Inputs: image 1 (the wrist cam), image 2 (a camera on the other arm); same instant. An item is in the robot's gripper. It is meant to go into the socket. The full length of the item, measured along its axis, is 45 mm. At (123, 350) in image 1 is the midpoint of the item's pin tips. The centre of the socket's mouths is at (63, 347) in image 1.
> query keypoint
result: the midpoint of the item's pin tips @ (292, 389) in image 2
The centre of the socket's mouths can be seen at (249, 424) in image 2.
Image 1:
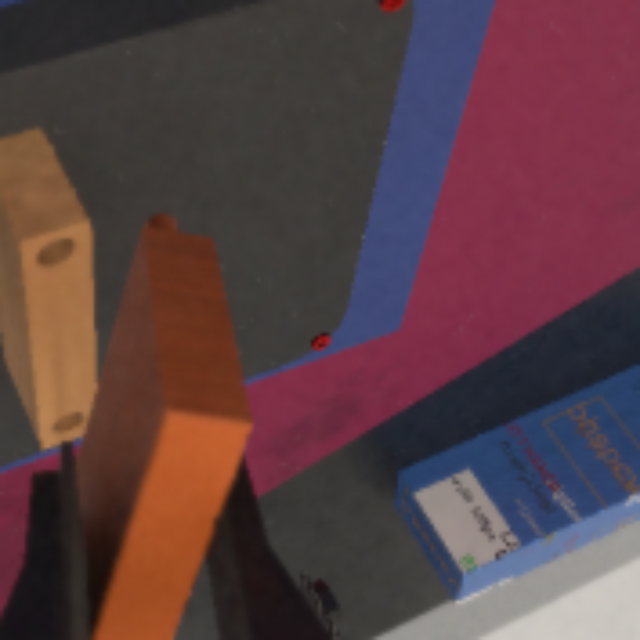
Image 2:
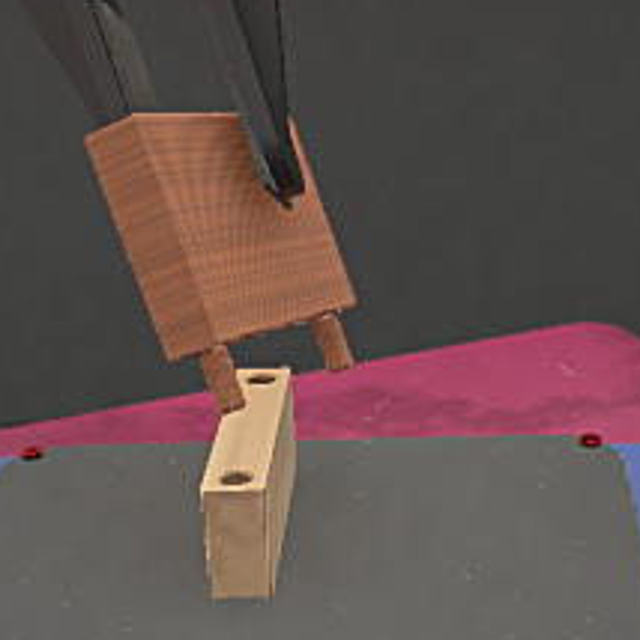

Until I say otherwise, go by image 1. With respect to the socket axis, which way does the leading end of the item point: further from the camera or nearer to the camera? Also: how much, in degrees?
22° further
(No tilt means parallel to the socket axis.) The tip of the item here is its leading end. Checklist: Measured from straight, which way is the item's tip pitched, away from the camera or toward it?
The tip is pitched 22° away from the camera.
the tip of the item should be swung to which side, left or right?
left
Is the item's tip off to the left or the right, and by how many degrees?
The right, 14°
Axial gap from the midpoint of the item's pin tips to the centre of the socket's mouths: 5.1 mm
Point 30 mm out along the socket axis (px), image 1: (146, 527)
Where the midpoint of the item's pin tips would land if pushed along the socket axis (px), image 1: (110, 323)
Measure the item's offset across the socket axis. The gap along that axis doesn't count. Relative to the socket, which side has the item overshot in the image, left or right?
Right
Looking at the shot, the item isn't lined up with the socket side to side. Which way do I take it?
Left
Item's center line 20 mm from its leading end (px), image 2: (249, 272)
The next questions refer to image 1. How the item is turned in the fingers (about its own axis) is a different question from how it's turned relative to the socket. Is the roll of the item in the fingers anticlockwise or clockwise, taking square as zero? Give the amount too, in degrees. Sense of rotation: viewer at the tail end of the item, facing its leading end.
17° clockwise
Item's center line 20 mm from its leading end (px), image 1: (132, 448)
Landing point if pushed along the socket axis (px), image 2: (294, 418)
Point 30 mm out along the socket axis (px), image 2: (234, 244)
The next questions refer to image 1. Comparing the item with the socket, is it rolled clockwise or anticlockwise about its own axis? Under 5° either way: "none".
Clockwise
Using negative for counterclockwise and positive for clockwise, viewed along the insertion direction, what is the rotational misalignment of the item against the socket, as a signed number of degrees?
+17°
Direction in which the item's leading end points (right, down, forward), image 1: [-0.03, -0.51, 0.86]
